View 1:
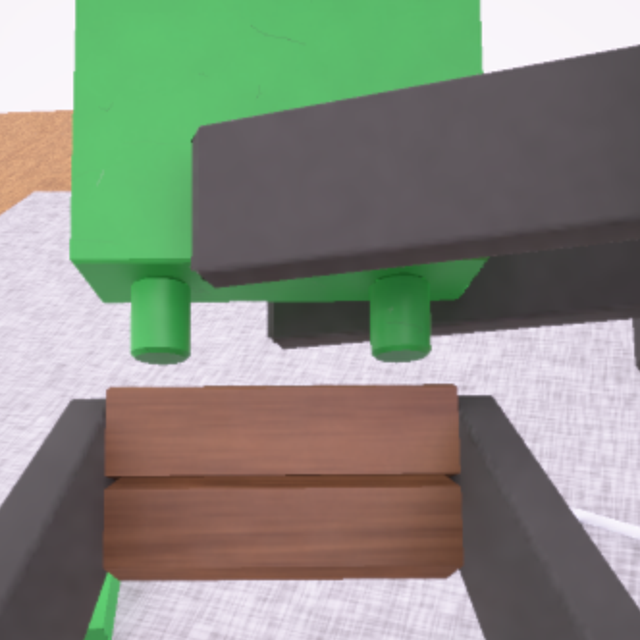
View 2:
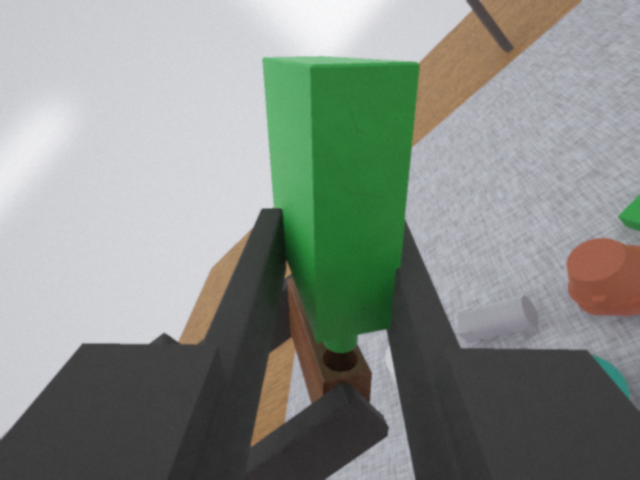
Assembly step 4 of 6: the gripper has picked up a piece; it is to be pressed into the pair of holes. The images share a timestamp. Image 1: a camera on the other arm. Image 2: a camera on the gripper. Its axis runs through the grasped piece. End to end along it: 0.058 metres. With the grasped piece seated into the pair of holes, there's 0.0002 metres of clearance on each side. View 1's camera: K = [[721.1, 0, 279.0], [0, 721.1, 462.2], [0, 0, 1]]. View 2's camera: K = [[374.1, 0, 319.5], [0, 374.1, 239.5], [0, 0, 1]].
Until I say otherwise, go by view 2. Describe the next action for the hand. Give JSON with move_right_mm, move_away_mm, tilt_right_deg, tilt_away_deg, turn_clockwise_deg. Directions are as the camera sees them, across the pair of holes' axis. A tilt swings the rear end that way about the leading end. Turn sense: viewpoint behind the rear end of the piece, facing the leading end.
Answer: {"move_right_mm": 0.1, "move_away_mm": -0.1, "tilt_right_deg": 0, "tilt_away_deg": 0, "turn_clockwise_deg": 0}

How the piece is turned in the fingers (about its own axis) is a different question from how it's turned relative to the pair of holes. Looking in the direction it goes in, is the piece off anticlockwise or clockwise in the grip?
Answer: anticlockwise

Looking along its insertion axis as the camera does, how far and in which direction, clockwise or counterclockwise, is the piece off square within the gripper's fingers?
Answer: It's 16° counterclockwise off square in the fingers.
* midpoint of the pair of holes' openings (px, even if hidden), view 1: x=281, y=394
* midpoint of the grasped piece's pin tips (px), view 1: x=280, y=357
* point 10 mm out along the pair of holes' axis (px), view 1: x=281, y=320
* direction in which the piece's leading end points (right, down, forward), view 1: [0.01, 0.99, -0.10]
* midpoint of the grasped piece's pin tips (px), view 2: x=322, y=301
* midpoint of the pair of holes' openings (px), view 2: x=322, y=316
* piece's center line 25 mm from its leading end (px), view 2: x=321, y=216
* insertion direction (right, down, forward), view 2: [0.01, 0.89, 0.46]
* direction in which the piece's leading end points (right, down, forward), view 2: [0.01, 0.89, 0.46]
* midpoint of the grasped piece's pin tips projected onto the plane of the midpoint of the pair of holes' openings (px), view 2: x=322, y=316
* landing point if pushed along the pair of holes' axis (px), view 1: x=280, y=394
